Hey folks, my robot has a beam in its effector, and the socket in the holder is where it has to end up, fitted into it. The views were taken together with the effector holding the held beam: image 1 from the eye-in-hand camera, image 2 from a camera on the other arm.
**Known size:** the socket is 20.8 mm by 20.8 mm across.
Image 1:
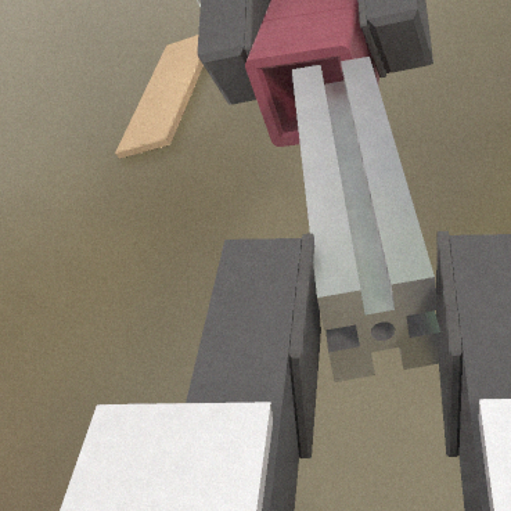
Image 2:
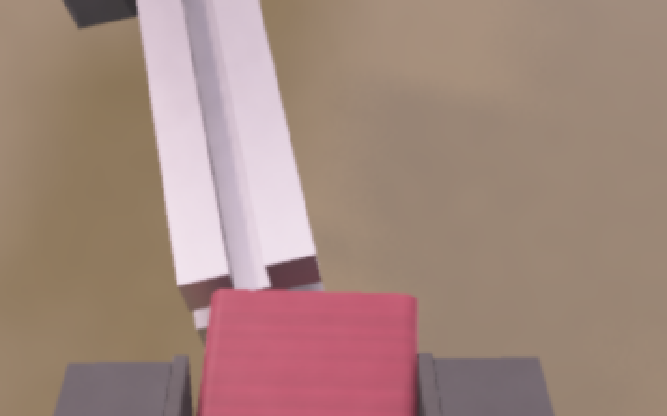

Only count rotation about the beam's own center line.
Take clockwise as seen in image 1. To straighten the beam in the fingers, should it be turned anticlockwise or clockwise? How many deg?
6° clockwise

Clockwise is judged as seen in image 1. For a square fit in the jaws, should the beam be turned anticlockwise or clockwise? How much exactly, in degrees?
6° clockwise

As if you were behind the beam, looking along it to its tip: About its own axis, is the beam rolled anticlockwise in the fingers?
yes

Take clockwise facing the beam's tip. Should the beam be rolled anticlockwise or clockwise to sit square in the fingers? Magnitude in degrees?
6° anticlockwise
